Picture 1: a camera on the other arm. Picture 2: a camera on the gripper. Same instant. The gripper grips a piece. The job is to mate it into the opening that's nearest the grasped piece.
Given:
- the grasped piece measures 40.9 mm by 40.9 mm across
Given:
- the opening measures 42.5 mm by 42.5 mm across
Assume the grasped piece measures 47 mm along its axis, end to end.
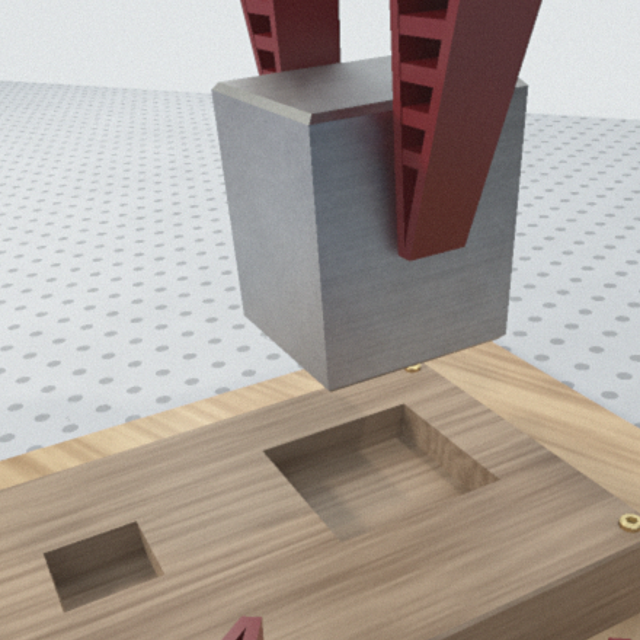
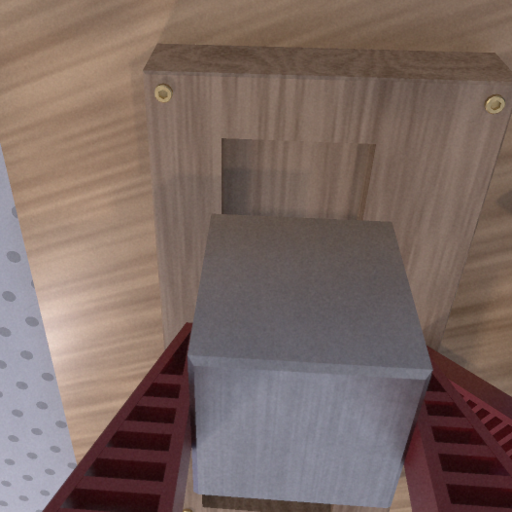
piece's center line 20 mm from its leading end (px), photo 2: (295, 341)
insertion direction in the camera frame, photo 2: [0.08, -0.59, 0.80]
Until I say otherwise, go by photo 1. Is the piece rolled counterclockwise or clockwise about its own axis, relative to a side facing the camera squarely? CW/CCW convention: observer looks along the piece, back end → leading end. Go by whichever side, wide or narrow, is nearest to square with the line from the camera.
counterclockwise
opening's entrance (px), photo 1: (376, 464)
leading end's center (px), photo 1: (369, 329)
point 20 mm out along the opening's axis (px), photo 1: (373, 392)
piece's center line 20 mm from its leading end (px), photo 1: (365, 235)
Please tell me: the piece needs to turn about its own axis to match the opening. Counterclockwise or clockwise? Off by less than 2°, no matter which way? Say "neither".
neither
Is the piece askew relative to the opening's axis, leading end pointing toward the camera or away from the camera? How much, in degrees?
0°
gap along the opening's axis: 35.3 mm
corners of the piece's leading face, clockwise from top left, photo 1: (251, 321), (398, 281), (497, 339), (331, 392)
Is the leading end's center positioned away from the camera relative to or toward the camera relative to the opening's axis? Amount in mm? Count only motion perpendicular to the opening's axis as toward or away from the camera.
0.2 mm toward
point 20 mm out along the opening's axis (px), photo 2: (293, 246)
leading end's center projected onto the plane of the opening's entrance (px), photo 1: (373, 465)
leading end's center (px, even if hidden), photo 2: (294, 283)
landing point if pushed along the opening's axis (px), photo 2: (291, 208)
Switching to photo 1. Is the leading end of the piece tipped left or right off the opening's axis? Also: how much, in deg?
0°
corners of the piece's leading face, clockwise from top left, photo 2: (217, 215), (384, 222), (361, 343), (217, 335)
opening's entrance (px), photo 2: (292, 206)
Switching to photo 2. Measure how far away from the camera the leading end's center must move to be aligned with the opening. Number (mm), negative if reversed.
-0.6
